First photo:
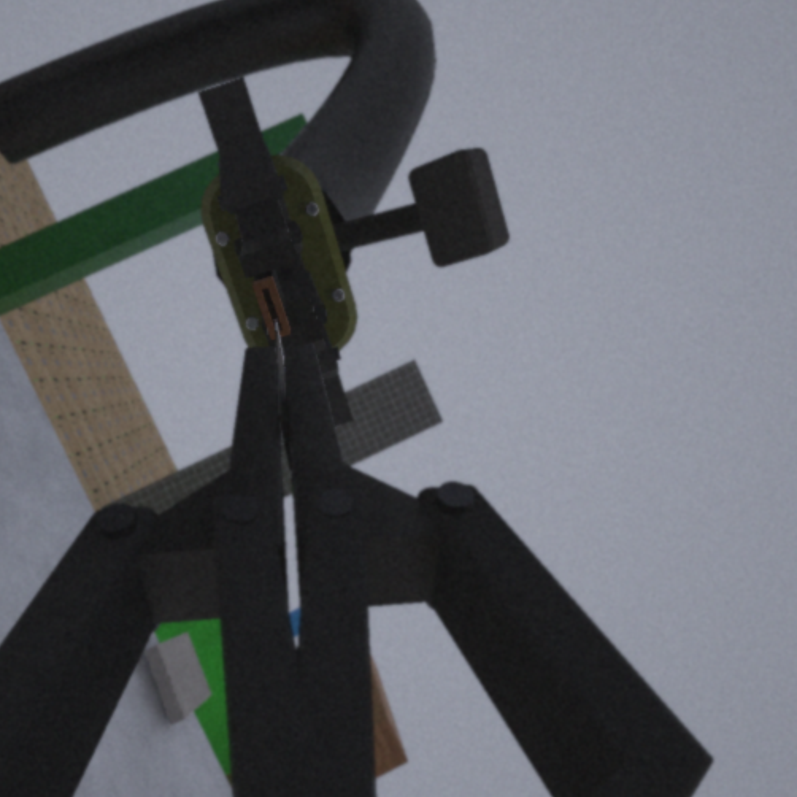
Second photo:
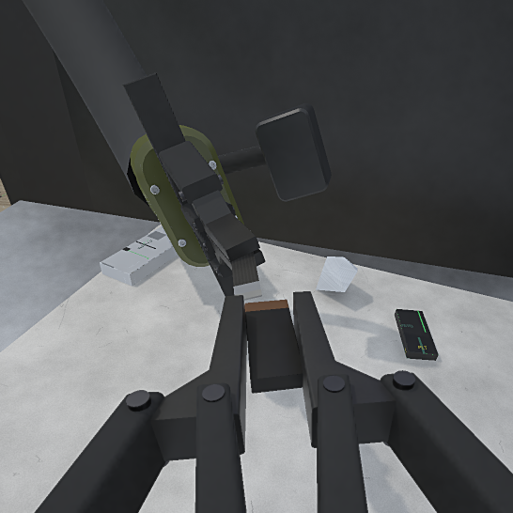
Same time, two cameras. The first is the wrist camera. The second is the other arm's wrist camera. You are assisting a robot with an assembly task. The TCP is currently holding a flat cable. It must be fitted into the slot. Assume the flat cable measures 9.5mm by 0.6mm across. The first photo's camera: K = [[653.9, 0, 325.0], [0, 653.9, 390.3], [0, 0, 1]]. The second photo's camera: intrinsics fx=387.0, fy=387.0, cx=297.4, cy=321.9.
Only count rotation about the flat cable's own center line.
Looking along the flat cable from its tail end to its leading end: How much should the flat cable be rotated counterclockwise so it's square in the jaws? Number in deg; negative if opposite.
-7
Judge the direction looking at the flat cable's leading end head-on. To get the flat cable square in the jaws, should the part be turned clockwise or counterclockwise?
counterclockwise
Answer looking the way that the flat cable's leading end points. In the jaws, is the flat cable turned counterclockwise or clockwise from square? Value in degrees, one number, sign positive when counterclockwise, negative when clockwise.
7
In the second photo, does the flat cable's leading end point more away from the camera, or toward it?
toward
